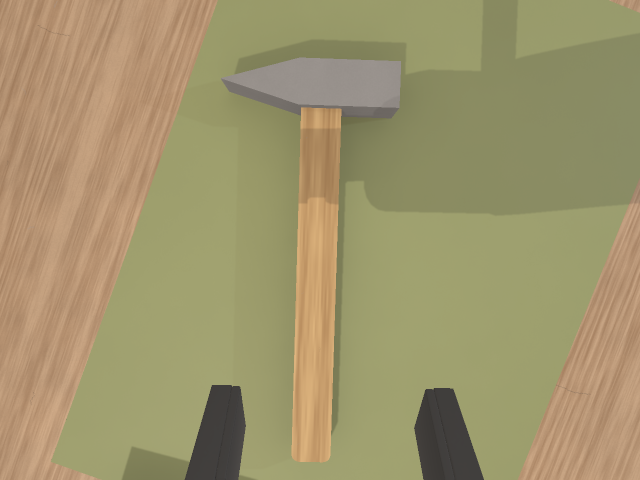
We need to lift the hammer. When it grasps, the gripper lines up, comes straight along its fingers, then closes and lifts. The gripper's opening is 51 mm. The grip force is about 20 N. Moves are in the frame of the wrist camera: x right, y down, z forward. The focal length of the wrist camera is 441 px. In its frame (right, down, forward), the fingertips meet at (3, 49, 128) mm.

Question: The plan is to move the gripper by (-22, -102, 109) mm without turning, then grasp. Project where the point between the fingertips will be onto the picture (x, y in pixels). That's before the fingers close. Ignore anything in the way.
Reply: (284, 141)

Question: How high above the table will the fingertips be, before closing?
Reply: 12 mm

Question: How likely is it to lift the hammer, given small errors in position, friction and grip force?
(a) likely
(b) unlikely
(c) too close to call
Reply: b
